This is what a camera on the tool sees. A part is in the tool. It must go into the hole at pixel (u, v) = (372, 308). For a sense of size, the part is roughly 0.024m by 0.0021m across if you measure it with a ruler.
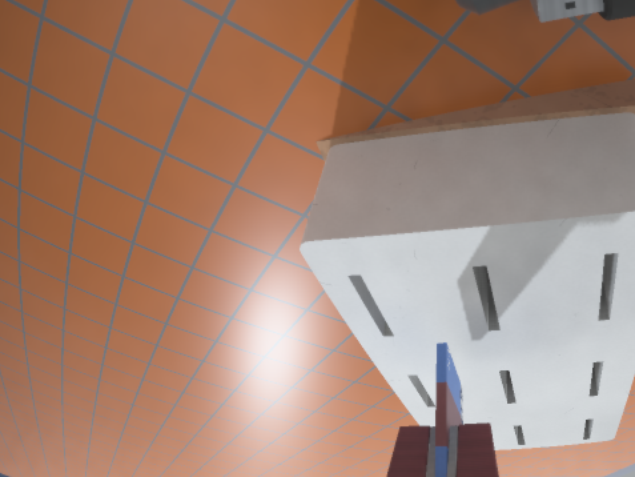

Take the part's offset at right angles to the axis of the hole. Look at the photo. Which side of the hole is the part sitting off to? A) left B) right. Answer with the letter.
B

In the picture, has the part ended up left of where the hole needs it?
No

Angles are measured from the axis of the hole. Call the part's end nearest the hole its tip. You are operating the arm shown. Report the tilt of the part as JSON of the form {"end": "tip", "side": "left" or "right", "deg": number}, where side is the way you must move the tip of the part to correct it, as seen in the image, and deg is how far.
{"end": "tip", "side": "right", "deg": 2}

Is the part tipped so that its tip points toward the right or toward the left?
Its tip points toward the left.

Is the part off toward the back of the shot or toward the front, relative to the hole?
Toward the back

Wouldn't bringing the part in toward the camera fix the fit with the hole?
Yes
